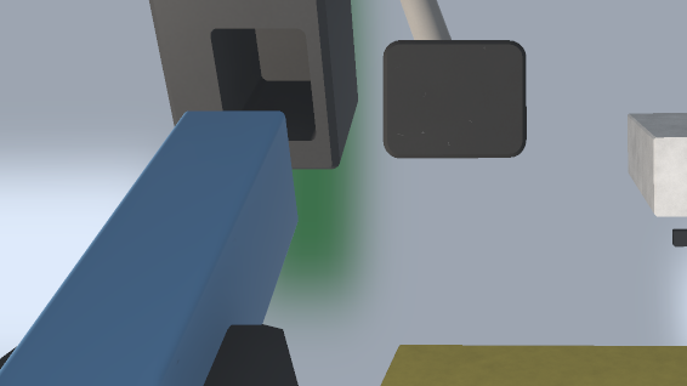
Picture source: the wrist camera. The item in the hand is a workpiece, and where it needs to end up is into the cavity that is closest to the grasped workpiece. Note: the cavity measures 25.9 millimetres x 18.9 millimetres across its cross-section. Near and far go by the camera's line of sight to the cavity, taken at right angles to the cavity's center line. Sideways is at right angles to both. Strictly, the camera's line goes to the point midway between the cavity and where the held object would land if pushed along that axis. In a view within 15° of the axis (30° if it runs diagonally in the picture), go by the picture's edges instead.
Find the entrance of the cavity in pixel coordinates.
(265, 86)
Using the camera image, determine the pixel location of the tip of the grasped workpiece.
(243, 168)
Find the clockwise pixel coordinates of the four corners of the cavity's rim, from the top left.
(209, 28), (305, 28), (317, 140), (227, 141)
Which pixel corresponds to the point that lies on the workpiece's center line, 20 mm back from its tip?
(210, 235)
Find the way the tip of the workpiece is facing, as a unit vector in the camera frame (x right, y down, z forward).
[-0.02, -0.44, 0.90]
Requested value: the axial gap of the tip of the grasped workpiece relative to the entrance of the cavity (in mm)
19.9
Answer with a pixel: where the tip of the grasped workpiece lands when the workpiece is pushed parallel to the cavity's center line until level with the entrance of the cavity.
(269, 116)
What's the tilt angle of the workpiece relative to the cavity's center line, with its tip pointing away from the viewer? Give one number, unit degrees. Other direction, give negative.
0
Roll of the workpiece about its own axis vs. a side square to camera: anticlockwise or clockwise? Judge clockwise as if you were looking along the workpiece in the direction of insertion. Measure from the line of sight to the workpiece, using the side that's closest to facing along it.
anticlockwise
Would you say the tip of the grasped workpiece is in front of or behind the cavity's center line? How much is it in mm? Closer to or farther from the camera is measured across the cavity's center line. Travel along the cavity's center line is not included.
6.0 mm behind
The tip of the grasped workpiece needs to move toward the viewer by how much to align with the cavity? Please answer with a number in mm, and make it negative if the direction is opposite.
+6.0
